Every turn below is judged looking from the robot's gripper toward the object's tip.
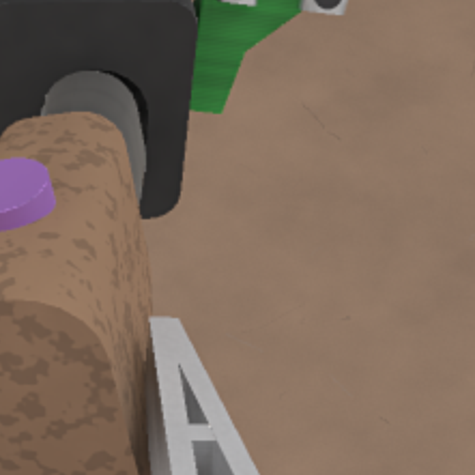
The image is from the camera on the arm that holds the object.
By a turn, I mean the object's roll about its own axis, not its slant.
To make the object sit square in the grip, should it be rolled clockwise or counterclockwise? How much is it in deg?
Clockwise, 13°

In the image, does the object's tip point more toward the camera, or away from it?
Away
